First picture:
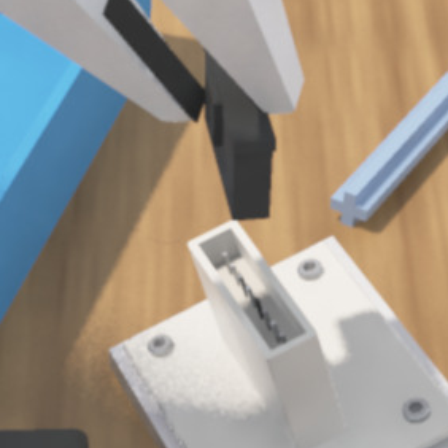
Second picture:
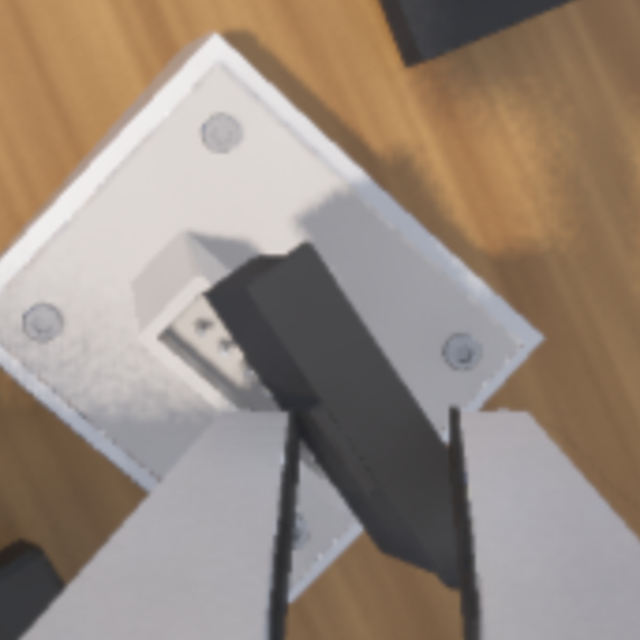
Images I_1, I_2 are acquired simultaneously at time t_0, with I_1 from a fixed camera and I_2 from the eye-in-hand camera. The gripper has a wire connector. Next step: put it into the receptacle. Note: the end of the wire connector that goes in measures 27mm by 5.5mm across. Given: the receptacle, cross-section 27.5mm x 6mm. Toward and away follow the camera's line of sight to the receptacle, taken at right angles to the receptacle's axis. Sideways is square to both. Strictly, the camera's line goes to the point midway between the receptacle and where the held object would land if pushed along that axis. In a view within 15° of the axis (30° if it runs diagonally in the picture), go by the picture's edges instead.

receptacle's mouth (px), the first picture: (250, 286)
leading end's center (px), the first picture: (235, 167)
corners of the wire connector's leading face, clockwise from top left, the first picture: (203, 117), (238, 115), (269, 219), (231, 222)
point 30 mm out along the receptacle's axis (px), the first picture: (203, 147)
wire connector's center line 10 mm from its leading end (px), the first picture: (237, 111)
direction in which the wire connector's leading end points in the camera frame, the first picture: [0.02, 0.80, 0.60]
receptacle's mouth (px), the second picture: (283, 406)
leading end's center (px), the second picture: (316, 407)
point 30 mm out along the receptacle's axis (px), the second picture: (336, 521)
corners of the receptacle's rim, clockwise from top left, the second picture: (199, 292), (405, 469), (363, 513), (155, 338)
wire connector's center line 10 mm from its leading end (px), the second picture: (361, 416)
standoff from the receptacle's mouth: 20 mm
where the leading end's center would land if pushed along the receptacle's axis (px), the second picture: (284, 345)
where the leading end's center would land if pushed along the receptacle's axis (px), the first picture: (264, 257)

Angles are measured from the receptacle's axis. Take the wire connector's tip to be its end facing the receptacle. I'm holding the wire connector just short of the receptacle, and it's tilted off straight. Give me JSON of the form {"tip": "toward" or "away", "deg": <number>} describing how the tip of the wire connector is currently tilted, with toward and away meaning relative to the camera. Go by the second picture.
{"tip": "away", "deg": 6.9}

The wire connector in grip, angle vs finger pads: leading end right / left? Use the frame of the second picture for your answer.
left

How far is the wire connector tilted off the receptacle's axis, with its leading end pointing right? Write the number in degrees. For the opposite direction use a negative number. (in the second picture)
-15.2

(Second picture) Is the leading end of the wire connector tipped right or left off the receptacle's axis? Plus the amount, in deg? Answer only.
left, 15.2 degrees

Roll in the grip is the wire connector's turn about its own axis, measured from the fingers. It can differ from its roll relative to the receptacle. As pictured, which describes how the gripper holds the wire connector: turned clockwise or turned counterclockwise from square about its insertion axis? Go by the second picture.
It's held turned counterclockwise from square.

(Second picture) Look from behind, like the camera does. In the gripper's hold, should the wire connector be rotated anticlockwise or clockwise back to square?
It should be rotated clockwise by 35.1 degrees.

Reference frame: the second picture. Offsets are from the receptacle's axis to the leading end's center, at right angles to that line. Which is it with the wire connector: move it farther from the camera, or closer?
Move it farther from the camera, 6 mm.

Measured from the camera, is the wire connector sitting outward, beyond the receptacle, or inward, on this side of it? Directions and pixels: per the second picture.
Inward

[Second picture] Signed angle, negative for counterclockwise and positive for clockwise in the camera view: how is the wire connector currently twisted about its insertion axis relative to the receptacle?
14.9°

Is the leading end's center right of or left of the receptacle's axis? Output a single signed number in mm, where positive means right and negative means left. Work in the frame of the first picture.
+4

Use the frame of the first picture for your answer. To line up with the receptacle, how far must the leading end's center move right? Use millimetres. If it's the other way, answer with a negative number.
-4
